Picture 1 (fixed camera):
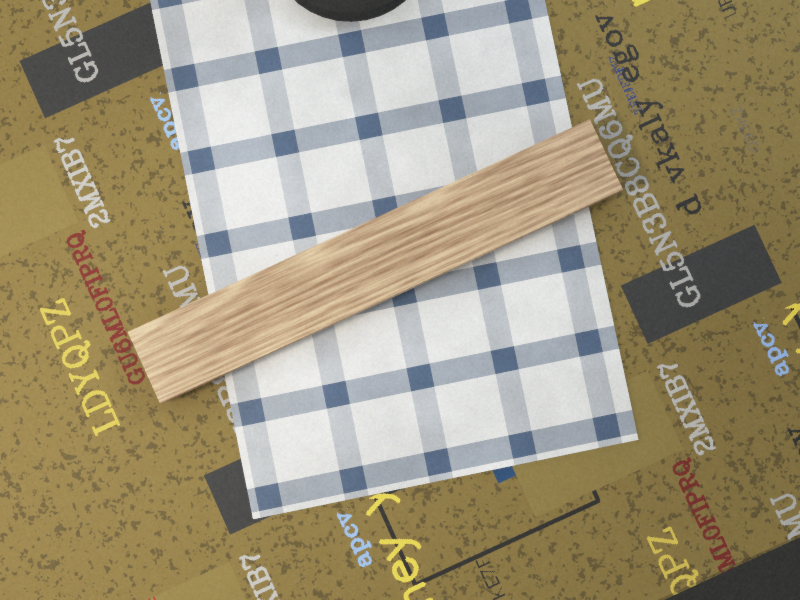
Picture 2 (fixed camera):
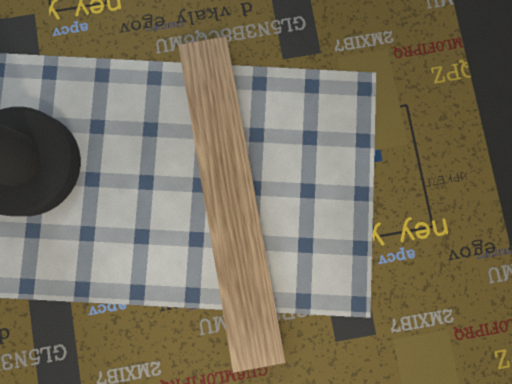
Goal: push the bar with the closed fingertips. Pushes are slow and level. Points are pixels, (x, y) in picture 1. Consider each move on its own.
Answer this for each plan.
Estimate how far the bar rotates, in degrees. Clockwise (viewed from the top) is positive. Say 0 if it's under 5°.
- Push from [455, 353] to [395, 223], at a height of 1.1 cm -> -19
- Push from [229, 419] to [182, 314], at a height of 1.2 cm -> 17
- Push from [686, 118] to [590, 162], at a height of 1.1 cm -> 0
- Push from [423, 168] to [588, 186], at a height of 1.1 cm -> 13
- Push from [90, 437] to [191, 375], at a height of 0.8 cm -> 0
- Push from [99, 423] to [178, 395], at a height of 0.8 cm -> 0
